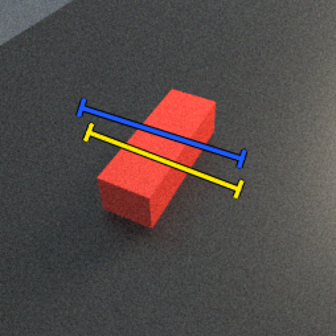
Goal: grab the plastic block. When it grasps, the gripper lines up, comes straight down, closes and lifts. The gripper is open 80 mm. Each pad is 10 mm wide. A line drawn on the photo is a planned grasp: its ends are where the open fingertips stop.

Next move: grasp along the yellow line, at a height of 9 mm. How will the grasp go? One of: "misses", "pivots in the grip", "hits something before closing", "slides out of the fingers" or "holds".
holds
